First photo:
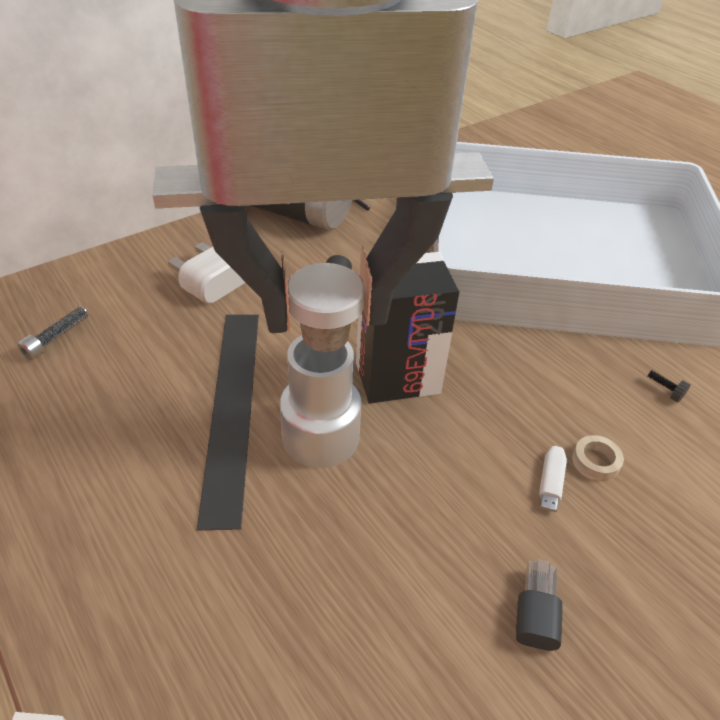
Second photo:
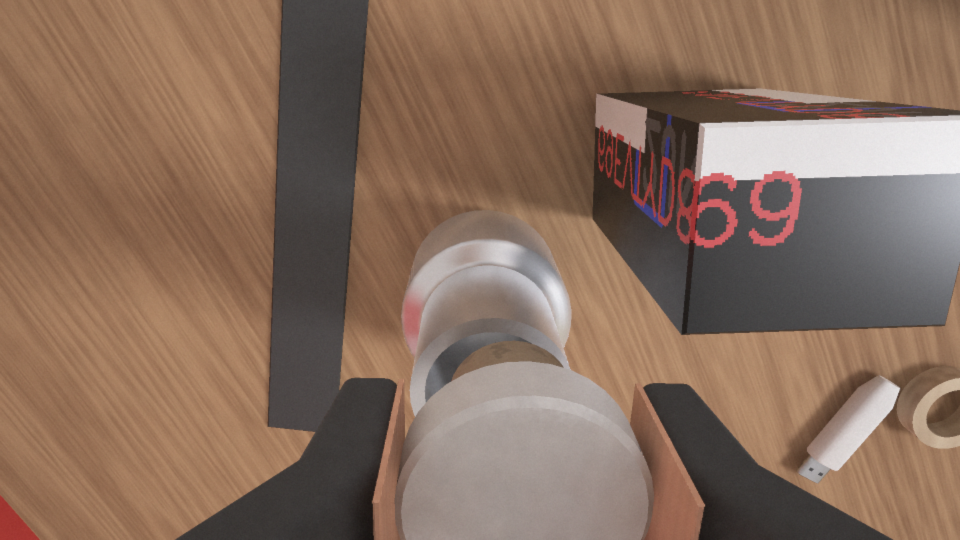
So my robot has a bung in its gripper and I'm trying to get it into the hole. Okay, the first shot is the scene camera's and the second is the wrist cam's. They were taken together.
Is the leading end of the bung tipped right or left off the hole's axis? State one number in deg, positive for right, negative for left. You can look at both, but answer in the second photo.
0
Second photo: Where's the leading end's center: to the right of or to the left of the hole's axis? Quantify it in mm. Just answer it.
3.2 mm right
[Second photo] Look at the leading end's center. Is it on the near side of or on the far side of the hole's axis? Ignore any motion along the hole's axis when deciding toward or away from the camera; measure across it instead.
near side
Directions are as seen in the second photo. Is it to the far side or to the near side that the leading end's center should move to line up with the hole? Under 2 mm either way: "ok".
far side
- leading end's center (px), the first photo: [325, 335]
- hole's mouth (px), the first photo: [320, 353]
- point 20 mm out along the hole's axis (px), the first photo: [320, 320]
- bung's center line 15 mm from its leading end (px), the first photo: [325, 310]
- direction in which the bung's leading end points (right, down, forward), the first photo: [-0.04, 0.71, 0.70]
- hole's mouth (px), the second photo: [491, 393]
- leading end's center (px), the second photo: [510, 396]
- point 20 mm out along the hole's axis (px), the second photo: [496, 461]
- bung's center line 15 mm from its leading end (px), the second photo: [516, 449]
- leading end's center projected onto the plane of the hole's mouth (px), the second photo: [507, 375]
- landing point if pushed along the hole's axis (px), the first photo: [325, 347]
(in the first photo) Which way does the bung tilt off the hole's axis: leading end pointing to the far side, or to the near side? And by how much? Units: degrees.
0°
